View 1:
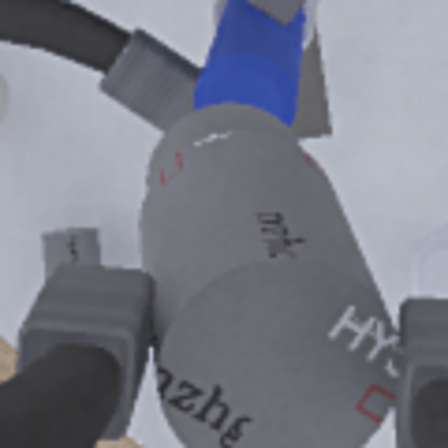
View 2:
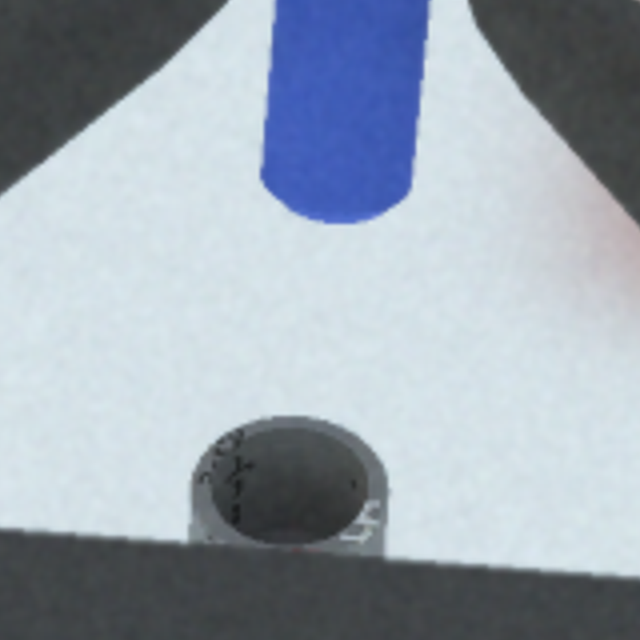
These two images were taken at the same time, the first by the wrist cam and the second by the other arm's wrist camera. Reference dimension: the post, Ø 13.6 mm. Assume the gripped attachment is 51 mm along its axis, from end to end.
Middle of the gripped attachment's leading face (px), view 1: (227,179)
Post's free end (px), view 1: (244,105)
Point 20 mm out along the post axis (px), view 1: (235,144)
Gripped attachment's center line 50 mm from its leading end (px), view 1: (279,367)
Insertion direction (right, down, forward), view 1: [-0.02, -0.24, 0.97]
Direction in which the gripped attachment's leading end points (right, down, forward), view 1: [-0.17, -0.30, 0.94]
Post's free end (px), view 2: (334,197)
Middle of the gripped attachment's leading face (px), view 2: (290,484)
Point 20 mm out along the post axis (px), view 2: (316,398)
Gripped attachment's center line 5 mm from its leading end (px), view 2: (288,526)
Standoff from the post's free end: 29.5 mm
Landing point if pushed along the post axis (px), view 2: (316,192)
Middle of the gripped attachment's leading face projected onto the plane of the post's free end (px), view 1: (241,119)
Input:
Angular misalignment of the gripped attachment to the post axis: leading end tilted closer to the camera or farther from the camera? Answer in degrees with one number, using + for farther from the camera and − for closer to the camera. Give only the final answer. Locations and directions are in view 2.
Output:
-9
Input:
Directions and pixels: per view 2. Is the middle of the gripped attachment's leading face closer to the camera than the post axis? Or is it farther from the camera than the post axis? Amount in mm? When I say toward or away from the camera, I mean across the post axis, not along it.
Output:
Farther, 0.7 mm
